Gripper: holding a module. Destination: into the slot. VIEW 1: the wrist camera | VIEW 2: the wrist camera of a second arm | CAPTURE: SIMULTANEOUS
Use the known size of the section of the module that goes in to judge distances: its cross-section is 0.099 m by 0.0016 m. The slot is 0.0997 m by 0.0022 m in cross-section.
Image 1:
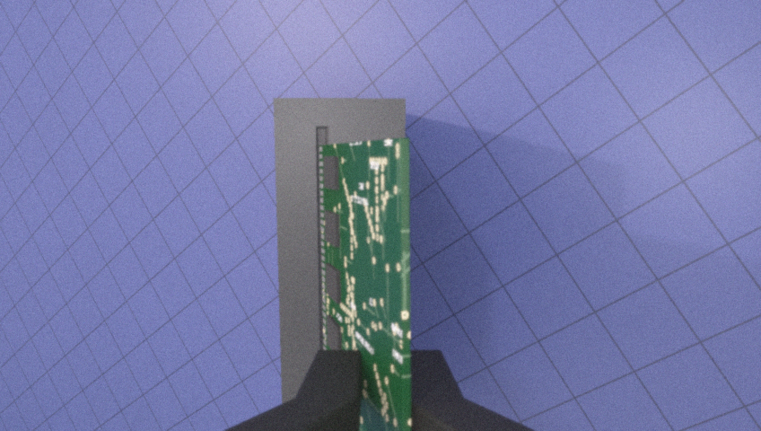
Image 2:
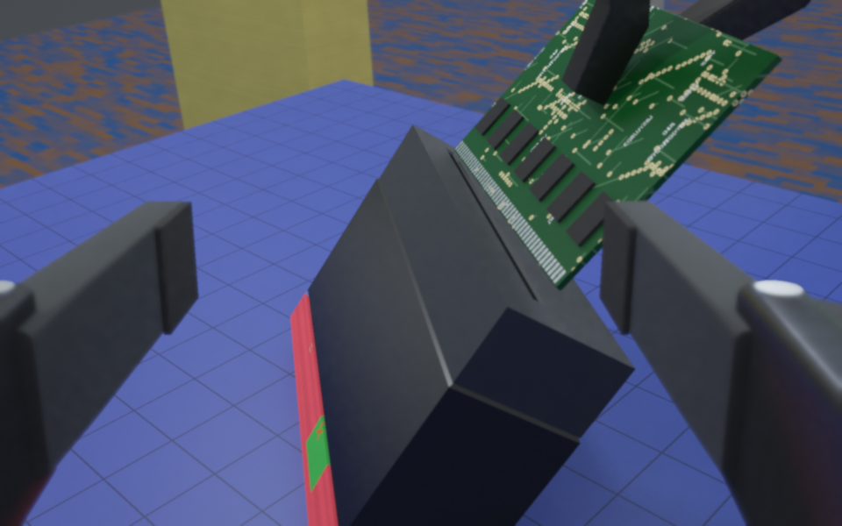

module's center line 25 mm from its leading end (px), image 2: (560, 138)
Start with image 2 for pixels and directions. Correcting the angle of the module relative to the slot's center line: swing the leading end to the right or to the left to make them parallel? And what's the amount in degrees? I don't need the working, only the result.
8° right
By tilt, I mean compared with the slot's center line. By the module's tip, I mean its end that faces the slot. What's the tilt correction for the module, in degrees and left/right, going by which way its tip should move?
8° right
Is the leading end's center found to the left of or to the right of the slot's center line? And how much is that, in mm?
2 mm right
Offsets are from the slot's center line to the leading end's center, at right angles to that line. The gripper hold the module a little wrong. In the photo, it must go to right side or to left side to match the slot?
Left side
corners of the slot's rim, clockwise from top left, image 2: (448, 151), (454, 154), (539, 298), (532, 294)
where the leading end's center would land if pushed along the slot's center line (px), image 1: (325, 316)
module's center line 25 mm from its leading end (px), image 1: (347, 347)
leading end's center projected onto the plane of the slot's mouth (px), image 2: (490, 218)
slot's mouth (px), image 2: (486, 212)
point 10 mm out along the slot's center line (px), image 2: (506, 183)
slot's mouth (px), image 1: (325, 302)
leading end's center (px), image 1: (325, 320)
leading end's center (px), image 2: (497, 207)
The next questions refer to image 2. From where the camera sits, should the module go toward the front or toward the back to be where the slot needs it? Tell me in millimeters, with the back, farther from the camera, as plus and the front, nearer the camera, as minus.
+4 mm
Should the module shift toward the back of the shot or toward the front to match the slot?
Toward the back
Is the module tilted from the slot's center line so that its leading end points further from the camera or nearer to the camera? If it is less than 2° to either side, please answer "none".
nearer
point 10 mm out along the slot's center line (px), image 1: (326, 313)
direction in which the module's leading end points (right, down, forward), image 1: [-0.30, -0.10, 0.95]
